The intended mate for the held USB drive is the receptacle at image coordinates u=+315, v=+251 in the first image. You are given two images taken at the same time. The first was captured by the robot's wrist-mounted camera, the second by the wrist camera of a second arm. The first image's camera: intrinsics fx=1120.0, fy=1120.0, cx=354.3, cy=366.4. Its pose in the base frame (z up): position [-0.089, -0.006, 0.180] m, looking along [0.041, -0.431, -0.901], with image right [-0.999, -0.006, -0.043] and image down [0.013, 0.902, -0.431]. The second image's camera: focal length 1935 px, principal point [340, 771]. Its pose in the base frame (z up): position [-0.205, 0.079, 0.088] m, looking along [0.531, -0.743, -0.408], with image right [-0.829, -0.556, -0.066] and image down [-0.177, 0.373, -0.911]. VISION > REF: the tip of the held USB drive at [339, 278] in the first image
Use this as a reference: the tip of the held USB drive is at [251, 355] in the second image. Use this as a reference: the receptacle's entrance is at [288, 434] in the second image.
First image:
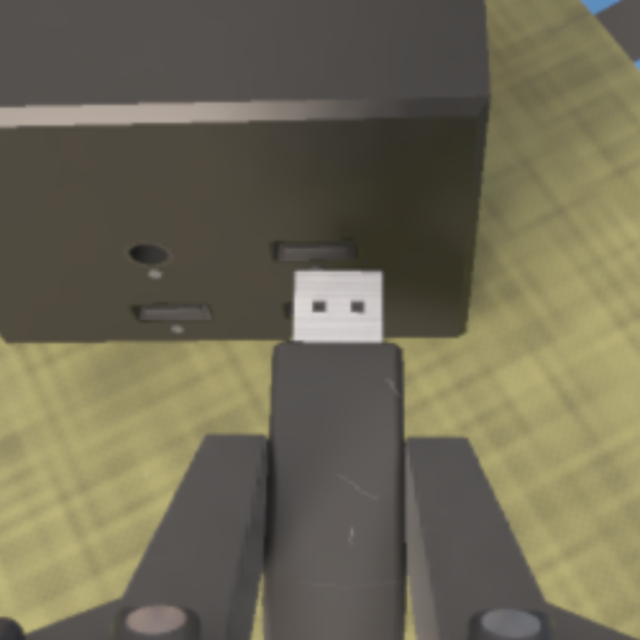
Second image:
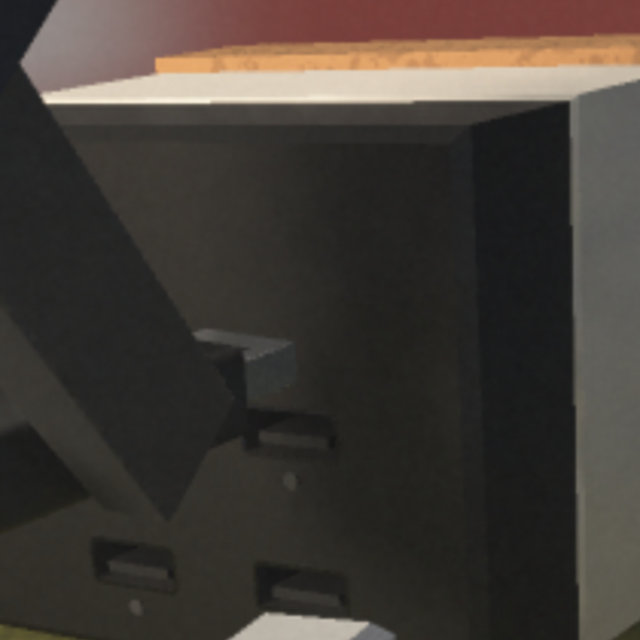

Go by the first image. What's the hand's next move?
Twist the held USB drive 4° anticlockwise, as seen from its back end. Shift the held USB drive 3.5 mm to the left and 12.1 mm away from the viewer. Then guide it straight in.
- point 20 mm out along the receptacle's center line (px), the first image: [312, 369]
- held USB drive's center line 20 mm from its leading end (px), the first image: [337, 411]
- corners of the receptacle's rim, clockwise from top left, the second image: [242, 407], [333, 416], [336, 462], [245, 452]
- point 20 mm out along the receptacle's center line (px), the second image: [180, 480]
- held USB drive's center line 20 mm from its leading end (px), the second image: [131, 399]
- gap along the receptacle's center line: 11.6 mm
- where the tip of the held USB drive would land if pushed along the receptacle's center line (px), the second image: [313, 333]
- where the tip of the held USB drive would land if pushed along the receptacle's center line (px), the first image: [340, 207]
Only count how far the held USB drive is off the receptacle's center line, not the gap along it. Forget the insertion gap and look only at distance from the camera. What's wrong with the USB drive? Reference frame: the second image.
Too close to the camera.
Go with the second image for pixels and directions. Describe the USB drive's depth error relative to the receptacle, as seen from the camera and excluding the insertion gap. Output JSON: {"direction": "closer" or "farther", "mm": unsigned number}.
{"direction": "closer", "mm": 8.4}
